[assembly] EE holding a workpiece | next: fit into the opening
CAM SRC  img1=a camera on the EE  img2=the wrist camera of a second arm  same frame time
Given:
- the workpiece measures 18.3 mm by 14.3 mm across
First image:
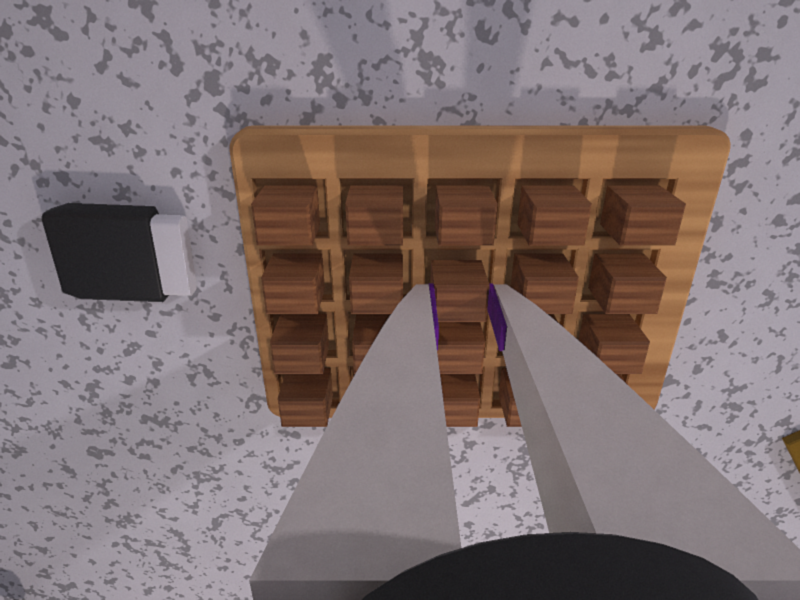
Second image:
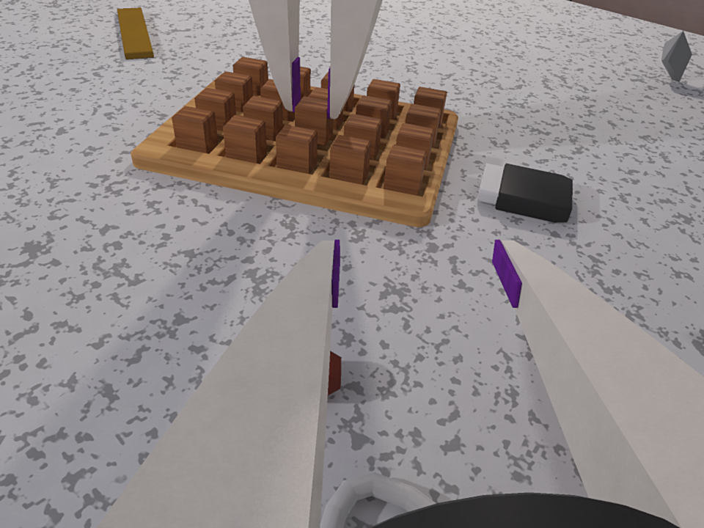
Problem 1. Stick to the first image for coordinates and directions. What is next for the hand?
It's lined up and straight, so guide it straight in.
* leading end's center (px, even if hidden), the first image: (455, 276)
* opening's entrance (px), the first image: (458, 275)
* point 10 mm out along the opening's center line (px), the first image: (461, 288)
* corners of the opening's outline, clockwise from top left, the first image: (425, 249), (494, 249), (489, 300), (424, 300)
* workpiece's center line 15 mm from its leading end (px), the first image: (459, 295)
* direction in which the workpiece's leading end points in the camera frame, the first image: [0.00, -0.48, 0.88]
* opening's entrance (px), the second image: (312, 138)
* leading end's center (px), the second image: (314, 138)
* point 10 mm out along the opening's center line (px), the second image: (312, 122)
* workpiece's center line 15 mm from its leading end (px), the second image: (314, 114)
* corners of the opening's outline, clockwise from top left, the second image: (297, 126), (337, 134), (327, 150), (285, 142)
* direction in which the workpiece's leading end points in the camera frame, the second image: [-0.06, 0.75, 0.65]
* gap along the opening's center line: 0.2 mm
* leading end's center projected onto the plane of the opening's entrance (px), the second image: (314, 138)
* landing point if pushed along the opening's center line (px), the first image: (455, 276)

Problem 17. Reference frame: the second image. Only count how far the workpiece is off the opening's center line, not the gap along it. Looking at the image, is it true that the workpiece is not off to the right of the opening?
No
